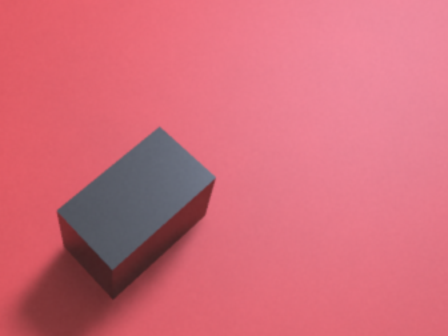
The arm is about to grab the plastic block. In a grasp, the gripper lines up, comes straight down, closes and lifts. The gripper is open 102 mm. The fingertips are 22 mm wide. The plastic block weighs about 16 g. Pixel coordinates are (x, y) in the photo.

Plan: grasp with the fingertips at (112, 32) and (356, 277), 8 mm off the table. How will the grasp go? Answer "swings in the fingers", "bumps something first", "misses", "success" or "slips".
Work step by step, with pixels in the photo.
Way in: clear.
Between the pads: nothing. They close 5 mm to the side of it.
Answer: misses
